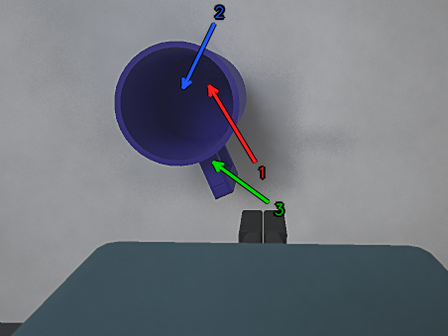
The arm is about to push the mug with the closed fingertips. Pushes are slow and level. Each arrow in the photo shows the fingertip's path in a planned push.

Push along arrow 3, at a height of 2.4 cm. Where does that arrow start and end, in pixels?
From [267, 201] to [214, 162]

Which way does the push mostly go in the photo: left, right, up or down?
left

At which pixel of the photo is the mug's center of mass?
[196, 107]

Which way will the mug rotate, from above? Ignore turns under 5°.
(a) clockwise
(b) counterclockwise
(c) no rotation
a
